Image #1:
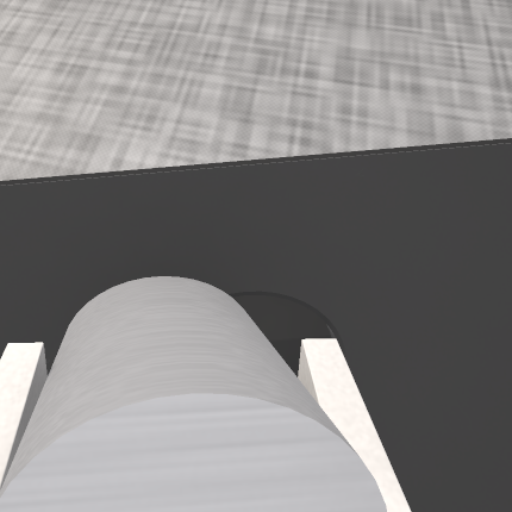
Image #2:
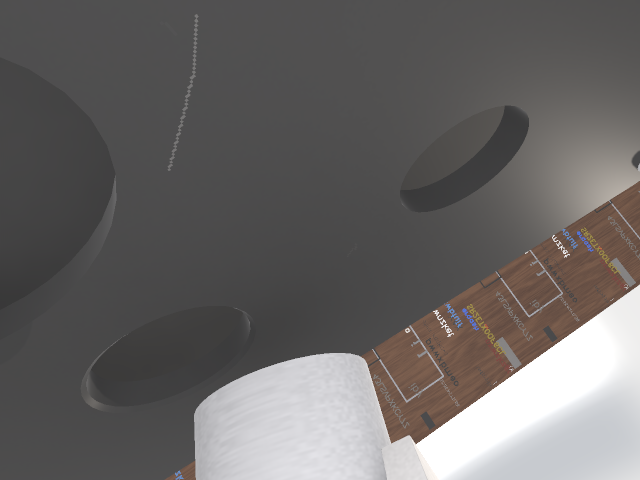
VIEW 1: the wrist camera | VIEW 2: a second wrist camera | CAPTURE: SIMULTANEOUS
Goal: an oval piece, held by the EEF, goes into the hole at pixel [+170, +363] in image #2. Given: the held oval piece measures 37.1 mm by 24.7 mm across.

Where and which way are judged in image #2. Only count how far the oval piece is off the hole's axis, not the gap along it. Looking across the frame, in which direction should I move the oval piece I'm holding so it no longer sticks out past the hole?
To the left.
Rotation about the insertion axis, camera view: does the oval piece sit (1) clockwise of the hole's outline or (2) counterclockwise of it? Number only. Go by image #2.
1
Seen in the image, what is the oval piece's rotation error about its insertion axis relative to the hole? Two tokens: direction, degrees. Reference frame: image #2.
clockwise 4
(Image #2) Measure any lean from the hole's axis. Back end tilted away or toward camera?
away
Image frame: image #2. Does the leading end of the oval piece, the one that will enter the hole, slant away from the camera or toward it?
toward
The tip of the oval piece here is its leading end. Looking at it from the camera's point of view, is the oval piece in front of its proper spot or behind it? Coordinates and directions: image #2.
front
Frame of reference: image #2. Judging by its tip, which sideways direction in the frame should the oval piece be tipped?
Left
